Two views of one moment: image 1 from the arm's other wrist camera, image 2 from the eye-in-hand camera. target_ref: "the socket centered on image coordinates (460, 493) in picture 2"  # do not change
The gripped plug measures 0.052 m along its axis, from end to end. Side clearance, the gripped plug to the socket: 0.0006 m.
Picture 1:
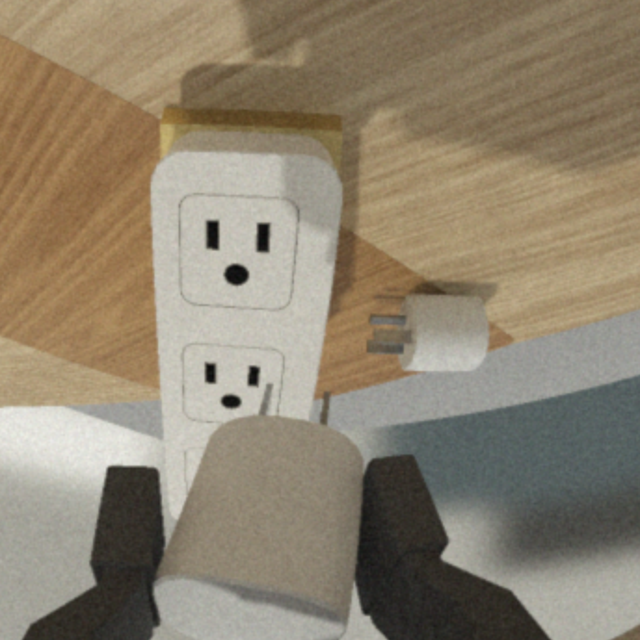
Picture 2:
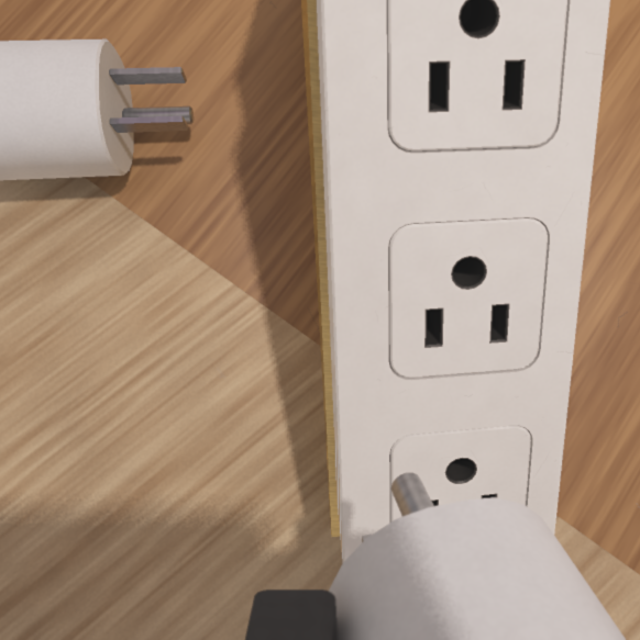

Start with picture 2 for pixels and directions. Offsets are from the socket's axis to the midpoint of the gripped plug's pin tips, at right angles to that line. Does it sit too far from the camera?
No.

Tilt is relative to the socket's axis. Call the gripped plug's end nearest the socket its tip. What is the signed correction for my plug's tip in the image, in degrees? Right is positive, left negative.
8°

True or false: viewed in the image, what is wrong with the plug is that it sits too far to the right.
False

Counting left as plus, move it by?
-10.4 mm
